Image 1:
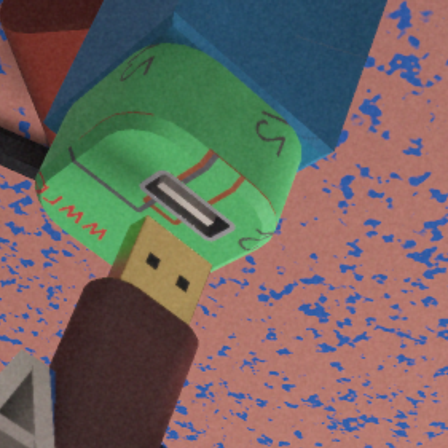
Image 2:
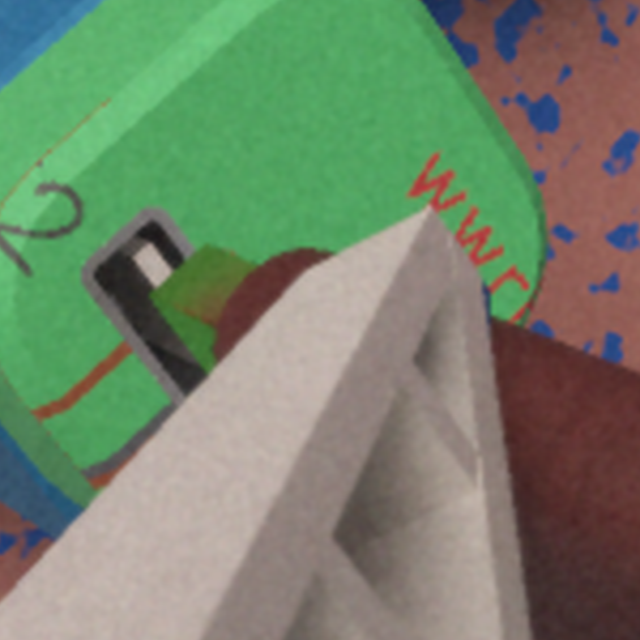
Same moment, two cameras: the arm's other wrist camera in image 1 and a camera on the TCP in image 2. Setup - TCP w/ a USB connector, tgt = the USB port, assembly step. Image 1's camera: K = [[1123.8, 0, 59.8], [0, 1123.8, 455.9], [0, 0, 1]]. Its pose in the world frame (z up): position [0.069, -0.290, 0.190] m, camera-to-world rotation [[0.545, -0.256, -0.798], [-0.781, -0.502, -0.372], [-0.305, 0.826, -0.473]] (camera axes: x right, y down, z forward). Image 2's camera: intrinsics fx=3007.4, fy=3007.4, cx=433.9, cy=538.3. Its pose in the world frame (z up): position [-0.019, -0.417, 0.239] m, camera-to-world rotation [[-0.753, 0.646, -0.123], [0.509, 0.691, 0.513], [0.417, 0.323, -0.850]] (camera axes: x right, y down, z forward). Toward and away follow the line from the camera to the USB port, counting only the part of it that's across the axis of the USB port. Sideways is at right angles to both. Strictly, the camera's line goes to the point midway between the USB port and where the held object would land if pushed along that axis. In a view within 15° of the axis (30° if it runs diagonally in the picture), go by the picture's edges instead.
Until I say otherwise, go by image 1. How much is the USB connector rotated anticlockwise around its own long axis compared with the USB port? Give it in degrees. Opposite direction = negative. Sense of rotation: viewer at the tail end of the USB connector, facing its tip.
0
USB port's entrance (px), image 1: [187, 206]
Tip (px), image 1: [171, 244]
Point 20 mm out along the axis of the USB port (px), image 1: [140, 321]
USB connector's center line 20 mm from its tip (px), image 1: [122, 364]
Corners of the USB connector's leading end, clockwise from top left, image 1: [128, 225], [148, 213], [214, 264], [193, 274]
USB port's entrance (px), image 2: [182, 324]
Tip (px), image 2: [235, 347]
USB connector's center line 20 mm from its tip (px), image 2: [409, 429]
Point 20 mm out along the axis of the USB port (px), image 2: [344, 401]
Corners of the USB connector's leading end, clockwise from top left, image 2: [145, 294], [205, 240], [322, 397], [264, 450]
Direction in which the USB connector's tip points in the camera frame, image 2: [-0.49, -0.26, 0.83]
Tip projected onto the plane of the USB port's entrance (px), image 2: [184, 322]
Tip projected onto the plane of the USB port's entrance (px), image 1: [187, 207]
